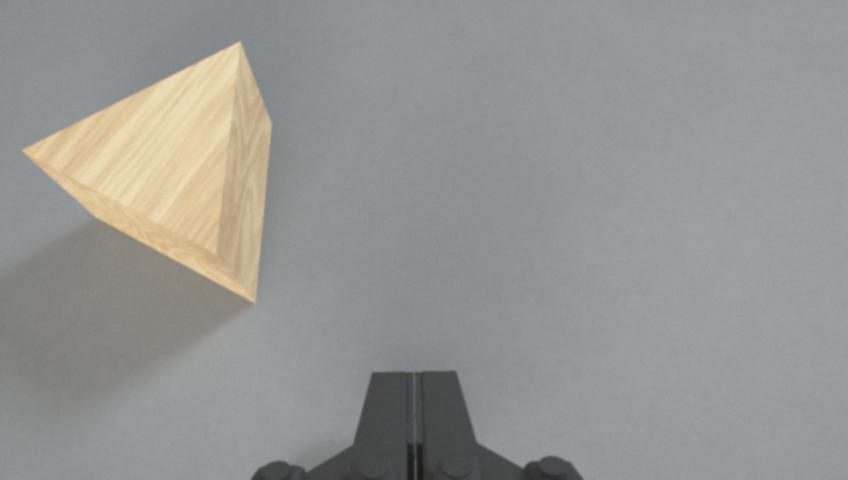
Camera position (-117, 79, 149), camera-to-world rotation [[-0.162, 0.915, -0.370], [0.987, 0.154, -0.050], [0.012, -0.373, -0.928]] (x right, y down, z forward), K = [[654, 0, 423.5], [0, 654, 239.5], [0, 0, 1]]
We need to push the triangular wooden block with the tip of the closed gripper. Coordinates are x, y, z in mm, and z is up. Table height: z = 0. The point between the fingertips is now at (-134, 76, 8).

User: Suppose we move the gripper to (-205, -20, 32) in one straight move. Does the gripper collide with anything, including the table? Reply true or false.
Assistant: true
